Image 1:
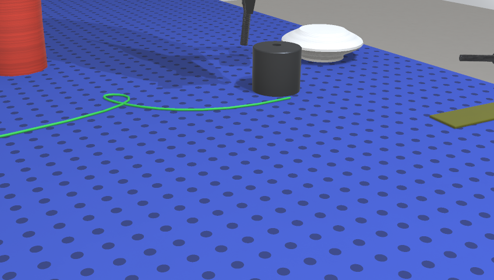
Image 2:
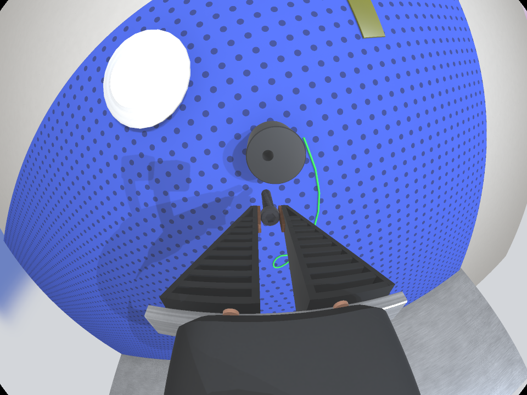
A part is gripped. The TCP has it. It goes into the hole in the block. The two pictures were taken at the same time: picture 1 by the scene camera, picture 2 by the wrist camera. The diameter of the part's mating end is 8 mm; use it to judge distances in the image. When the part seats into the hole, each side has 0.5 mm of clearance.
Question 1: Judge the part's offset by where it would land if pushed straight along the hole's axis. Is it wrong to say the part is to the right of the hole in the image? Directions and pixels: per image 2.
Yes
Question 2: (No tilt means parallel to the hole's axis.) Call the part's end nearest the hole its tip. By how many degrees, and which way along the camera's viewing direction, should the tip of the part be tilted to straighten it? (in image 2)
5° toward the camera
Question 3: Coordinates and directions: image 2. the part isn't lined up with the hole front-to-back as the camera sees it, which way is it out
back, away from the camera
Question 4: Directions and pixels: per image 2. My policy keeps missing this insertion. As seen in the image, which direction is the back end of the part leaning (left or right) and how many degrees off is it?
Right, 2 degrees
